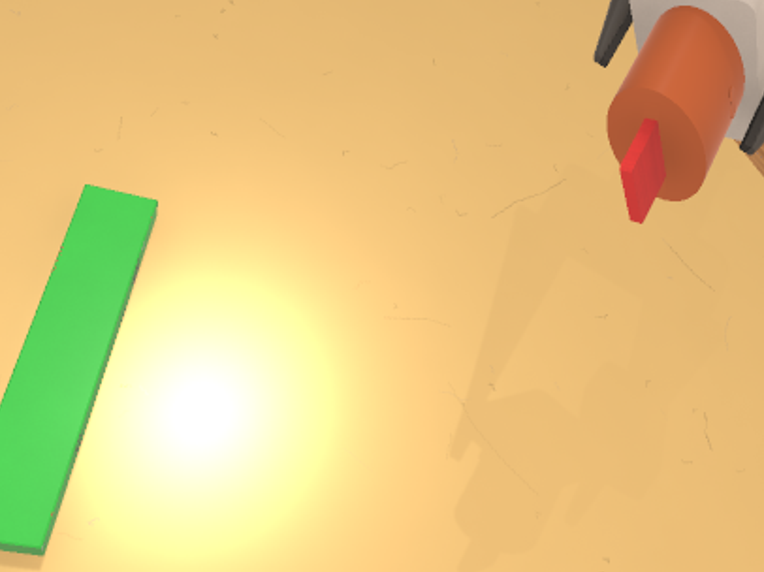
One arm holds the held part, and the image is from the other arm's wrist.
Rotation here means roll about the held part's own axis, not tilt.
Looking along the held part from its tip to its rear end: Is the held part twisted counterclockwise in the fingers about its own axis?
yes
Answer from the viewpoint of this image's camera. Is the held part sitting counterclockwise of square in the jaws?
yes
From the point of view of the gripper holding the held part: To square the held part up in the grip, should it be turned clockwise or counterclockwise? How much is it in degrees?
30° counterclockwise
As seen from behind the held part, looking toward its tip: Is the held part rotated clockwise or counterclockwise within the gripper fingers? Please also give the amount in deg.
30° clockwise
